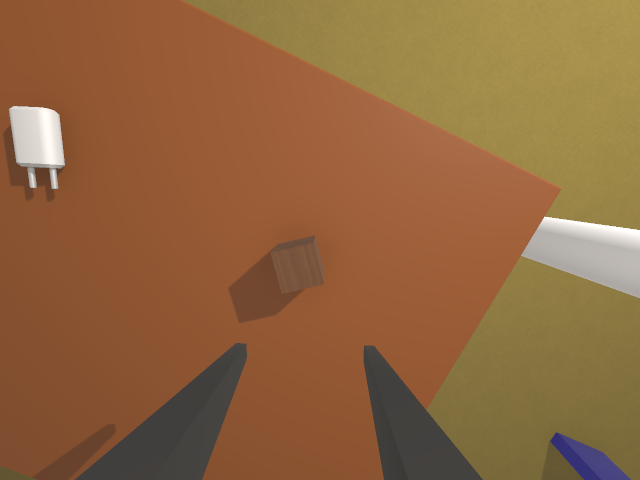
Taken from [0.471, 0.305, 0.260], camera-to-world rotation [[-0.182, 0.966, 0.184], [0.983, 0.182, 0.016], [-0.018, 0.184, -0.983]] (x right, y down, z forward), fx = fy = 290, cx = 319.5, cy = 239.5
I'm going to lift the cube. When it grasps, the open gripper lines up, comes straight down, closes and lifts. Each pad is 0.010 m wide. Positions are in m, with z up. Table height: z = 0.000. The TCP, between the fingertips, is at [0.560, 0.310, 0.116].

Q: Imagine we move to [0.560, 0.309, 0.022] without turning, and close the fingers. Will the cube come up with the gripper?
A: No

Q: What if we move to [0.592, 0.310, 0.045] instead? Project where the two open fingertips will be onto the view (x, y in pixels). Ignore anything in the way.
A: [264, 336] and [343, 338]

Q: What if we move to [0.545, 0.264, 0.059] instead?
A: [207, 277] and [295, 278]

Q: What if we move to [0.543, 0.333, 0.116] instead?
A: [292, 329] and [411, 331]

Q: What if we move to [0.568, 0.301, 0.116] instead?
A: [229, 359] and [344, 361]
